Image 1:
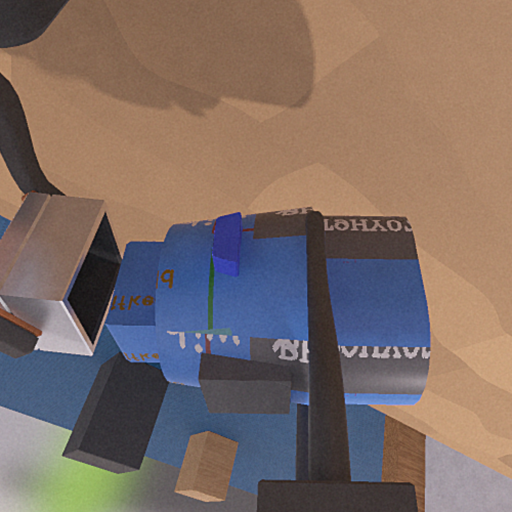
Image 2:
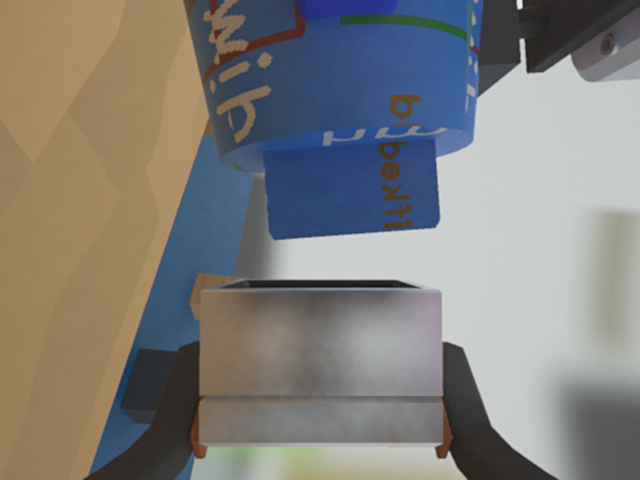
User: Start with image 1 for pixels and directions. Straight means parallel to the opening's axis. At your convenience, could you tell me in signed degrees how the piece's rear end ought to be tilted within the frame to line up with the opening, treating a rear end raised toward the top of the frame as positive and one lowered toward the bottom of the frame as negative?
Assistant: -5°

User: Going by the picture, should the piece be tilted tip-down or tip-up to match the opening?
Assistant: tip-up

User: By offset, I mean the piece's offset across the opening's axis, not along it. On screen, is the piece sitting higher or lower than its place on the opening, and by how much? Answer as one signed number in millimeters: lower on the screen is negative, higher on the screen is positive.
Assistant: -5.9 mm

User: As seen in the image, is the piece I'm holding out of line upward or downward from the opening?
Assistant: downward

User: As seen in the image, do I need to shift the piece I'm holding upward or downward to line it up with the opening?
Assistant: upward

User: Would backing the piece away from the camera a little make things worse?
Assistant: No

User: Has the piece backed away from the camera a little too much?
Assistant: No

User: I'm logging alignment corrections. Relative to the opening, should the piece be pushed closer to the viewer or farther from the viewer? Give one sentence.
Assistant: It should be pushed farther from the viewer.
